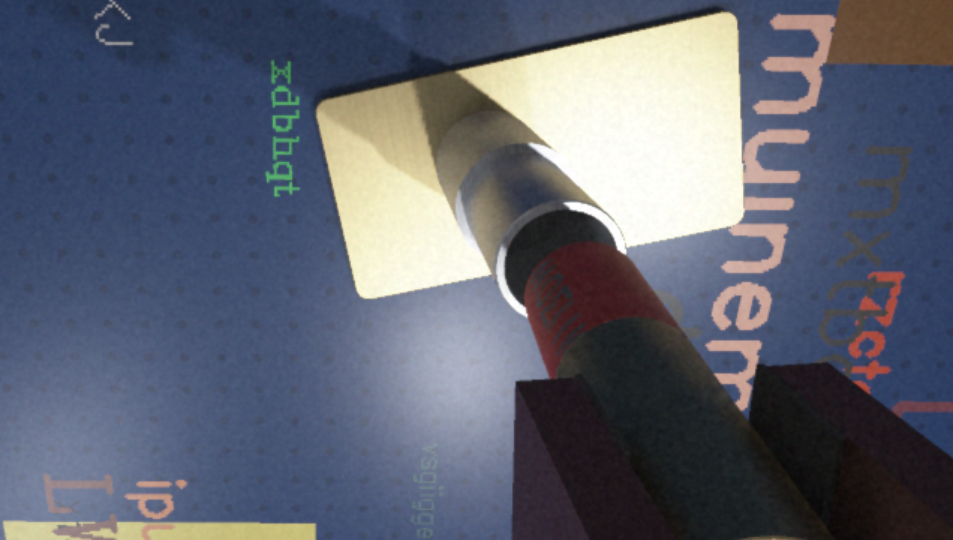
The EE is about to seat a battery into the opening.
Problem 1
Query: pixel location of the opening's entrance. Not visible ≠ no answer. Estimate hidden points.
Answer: [561, 264]
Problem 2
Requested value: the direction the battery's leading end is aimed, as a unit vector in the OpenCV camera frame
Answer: [0.04, -0.41, 0.91]
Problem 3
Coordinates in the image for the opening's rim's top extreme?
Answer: [566, 209]
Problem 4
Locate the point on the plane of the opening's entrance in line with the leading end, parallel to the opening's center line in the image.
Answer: [563, 268]
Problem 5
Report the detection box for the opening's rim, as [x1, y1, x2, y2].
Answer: [503, 209, 618, 316]
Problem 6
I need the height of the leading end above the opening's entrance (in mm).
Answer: 11.7 mm
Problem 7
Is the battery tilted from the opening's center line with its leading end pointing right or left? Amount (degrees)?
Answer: Right, 3°
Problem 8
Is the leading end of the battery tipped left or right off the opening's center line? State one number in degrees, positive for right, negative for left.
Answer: 3
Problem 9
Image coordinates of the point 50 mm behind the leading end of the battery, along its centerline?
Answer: [692, 505]
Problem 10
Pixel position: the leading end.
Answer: [582, 294]
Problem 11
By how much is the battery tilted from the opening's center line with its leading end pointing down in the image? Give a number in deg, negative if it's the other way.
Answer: -3
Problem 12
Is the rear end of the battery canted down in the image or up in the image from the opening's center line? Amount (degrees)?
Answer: Down, 3°
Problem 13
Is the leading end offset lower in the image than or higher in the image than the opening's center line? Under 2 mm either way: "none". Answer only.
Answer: none
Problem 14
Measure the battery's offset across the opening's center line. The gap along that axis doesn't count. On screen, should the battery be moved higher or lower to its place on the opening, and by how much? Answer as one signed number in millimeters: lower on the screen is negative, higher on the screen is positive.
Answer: +0.7 mm
